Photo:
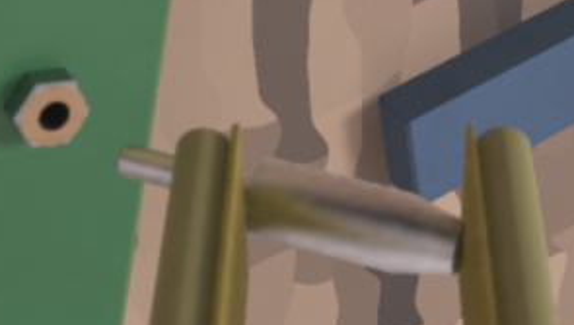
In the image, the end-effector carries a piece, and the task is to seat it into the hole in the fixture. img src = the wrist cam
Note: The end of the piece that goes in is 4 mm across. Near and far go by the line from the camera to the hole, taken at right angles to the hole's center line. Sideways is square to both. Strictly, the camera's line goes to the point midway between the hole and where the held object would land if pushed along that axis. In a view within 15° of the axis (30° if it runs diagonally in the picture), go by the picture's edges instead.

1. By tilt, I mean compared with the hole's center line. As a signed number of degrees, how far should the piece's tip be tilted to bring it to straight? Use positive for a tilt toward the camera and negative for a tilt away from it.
-17.1°

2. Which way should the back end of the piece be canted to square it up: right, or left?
It should be canted left.

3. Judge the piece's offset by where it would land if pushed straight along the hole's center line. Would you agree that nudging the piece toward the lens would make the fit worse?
Yes

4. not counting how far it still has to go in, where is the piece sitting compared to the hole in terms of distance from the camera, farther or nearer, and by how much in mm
nearer, 4 mm
